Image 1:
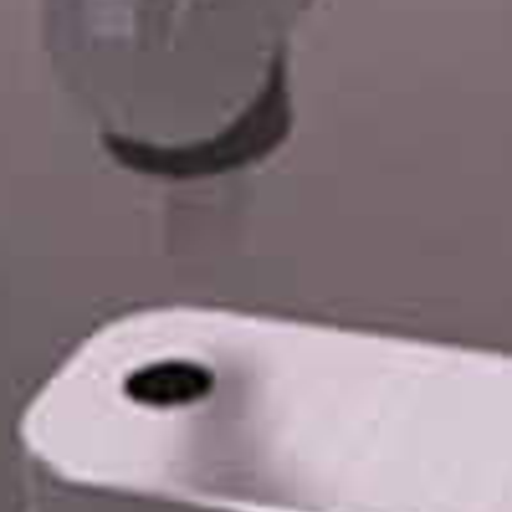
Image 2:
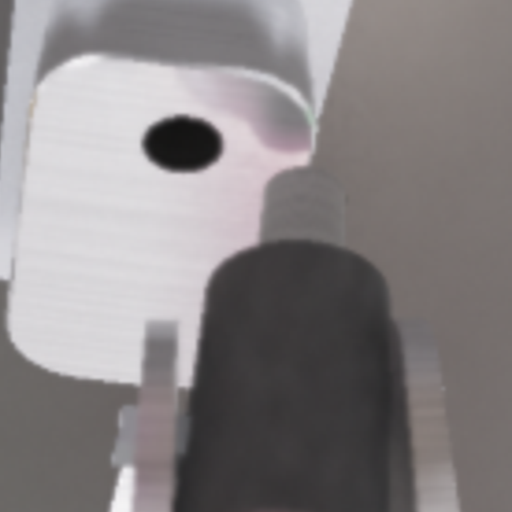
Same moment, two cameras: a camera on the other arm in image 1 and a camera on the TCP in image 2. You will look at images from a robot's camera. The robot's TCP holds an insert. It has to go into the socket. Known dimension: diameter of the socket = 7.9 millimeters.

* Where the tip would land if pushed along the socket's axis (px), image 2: (301, 153)

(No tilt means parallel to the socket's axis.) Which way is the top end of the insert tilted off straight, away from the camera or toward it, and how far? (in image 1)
Toward the camera, 4.9 degrees
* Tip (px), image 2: (304, 193)
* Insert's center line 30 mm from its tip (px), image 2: (285, 460)
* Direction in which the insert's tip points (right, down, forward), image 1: [0.13, 0.75, 0.65]
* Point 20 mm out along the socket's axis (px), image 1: (149, 166)
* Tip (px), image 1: (211, 261)
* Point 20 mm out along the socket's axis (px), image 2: (176, 303)

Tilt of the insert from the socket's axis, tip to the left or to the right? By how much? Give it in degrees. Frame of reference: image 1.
Right, 1.6°
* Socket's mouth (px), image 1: (168, 383)
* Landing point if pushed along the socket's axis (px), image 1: (215, 316)

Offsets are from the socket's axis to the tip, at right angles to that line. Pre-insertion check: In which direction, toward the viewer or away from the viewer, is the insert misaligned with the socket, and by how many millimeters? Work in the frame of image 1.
Away from the viewer, 10.3 mm

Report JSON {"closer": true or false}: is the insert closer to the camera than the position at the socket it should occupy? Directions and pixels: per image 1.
{"closer": false}
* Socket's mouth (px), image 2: (182, 144)
